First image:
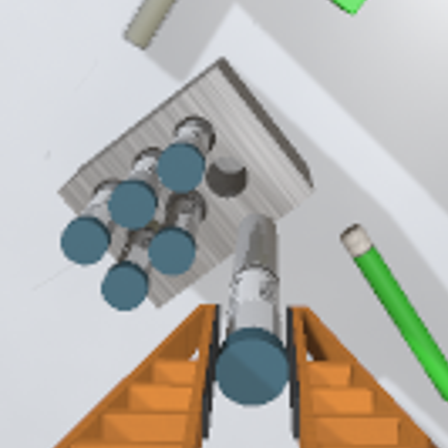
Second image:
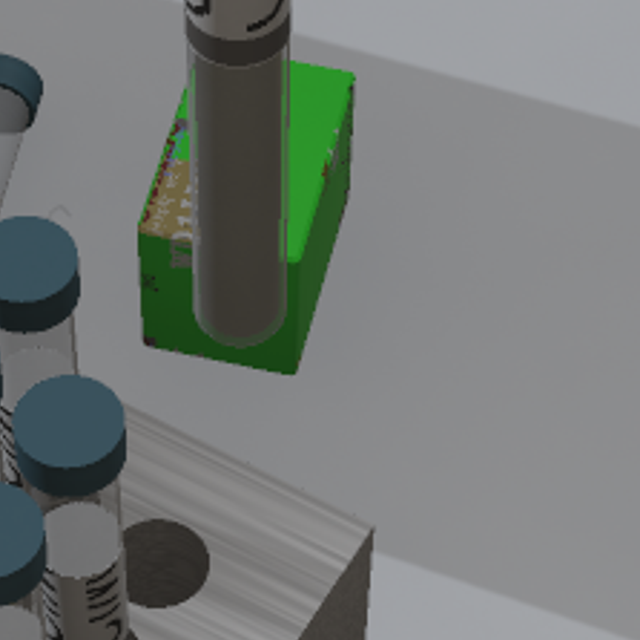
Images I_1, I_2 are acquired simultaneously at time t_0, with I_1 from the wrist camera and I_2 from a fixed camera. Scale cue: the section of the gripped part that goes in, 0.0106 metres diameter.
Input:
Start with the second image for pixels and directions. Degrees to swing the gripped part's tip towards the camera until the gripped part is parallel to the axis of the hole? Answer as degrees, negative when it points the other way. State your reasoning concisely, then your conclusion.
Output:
If it were straight, the gripped part would be seen about 37° from end-on
It's seen about 37° from end-on
Its back end leans 37 - 37 = 0°
So: 0
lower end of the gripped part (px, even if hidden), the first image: [257, 231]
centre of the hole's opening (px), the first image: [226, 177]
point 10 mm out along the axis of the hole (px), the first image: [225, 184]
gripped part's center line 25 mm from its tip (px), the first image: [256, 257]
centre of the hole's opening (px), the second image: [157, 563]
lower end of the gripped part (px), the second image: [240, 313]
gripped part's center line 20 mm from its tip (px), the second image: [239, 202]
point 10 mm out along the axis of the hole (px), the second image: [155, 521]
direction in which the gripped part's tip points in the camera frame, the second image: [0.01, 0.53, 0.85]
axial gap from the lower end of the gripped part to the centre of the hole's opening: 53.6 mm
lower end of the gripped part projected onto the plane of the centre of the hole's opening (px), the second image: [239, 562]
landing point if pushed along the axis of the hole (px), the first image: [258, 189]
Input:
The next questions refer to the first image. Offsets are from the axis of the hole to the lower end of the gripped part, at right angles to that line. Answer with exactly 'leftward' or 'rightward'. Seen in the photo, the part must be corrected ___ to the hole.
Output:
leftward
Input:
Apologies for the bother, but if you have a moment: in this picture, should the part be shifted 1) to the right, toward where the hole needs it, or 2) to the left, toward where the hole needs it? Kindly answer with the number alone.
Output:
2
